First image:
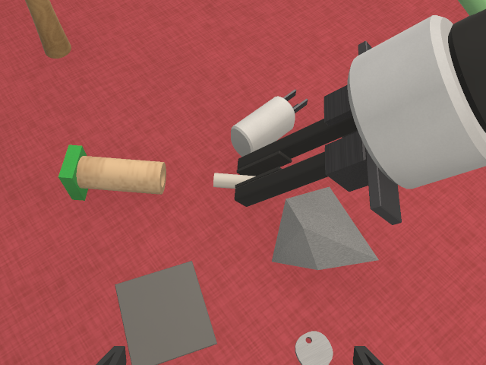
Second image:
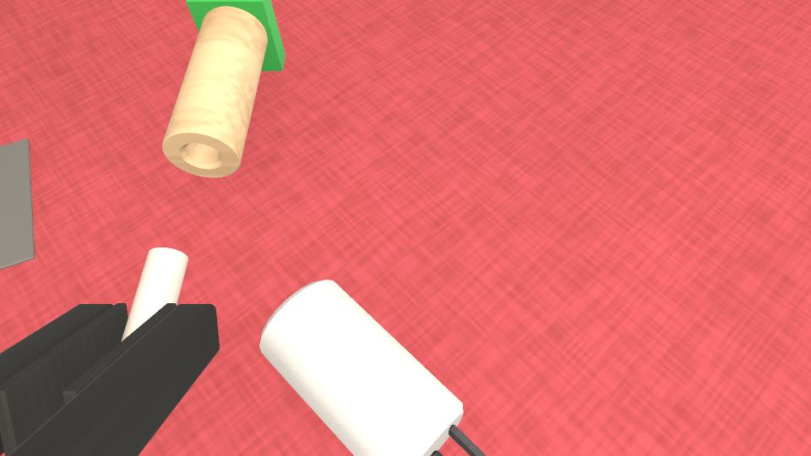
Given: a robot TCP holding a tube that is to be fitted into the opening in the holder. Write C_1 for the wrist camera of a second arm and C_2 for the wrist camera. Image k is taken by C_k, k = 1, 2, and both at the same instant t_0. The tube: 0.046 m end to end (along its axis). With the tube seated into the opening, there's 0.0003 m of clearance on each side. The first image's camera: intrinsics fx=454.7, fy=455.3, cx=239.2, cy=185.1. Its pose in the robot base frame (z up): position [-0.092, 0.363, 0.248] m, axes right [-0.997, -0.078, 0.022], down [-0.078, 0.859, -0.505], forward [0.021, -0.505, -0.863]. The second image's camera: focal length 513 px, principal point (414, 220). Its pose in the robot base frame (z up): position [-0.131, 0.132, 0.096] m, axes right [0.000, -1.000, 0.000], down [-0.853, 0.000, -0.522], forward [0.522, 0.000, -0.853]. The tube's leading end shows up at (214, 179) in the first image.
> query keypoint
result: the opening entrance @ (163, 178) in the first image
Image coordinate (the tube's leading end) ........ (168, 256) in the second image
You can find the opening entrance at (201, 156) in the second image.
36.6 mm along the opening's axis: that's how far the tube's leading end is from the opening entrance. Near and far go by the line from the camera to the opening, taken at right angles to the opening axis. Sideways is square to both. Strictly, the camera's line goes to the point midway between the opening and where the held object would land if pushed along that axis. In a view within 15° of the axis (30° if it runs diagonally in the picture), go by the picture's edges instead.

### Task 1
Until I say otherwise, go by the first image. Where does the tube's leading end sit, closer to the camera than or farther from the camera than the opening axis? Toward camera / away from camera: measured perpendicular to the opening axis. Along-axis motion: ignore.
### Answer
closer
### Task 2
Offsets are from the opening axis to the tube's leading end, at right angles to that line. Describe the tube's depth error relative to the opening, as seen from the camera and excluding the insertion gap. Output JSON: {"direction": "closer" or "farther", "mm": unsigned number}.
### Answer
{"direction": "closer", "mm": 2.7}
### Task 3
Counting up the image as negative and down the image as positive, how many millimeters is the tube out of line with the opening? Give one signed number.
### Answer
-1.7 mm
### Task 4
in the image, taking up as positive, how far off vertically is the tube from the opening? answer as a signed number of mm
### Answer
+1.7 mm
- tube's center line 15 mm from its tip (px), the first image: (235, 181)
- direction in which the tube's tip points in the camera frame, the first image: [-1.00, -0.08, 0.02]
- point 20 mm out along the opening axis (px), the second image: (187, 210)
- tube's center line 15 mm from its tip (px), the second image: (154, 308)
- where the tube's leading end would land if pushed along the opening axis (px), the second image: (198, 150)
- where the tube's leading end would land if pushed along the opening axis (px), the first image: (162, 175)
